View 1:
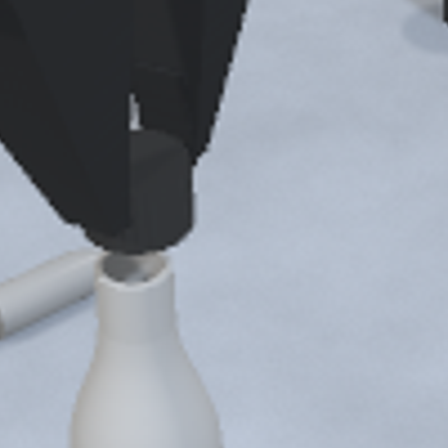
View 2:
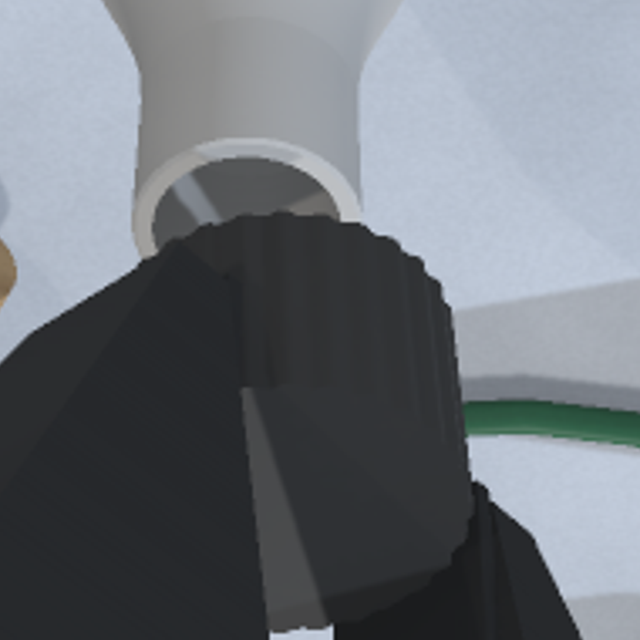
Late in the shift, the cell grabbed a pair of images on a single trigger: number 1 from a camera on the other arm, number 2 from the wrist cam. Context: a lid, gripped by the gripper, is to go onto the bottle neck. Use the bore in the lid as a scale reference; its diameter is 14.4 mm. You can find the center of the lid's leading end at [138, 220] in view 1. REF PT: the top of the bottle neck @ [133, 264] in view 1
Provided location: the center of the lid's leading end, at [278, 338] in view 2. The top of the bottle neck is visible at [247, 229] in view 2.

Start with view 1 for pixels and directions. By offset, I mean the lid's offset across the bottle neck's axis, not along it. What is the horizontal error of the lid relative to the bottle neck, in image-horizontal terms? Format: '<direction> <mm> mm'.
right 1.2 mm

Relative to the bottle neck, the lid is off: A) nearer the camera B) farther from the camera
A

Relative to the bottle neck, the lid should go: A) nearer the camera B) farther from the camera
B
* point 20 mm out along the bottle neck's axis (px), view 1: [125, 156]
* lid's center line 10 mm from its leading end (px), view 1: [133, 167]
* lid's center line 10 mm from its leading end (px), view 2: [284, 493]
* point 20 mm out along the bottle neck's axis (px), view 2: [241, 515]
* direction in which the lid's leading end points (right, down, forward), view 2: [-0.05, -0.57, 0.82]
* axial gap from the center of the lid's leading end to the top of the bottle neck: 9.1 mm
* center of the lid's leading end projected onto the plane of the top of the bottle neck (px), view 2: [278, 217]
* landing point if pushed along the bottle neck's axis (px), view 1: [141, 269]
